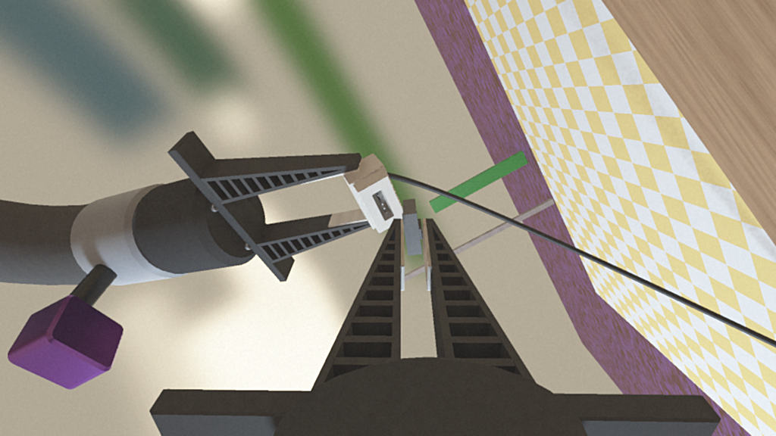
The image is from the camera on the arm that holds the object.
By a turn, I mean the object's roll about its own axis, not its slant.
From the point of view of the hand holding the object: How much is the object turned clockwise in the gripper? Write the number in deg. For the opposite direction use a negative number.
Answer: -7
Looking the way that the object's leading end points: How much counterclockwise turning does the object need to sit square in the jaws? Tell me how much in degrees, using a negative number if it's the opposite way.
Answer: -7
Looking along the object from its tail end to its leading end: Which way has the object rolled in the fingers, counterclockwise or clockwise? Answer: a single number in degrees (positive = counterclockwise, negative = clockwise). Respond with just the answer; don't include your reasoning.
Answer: 7
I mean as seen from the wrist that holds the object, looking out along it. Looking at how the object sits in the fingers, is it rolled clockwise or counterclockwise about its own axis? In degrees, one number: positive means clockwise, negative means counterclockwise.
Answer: -7
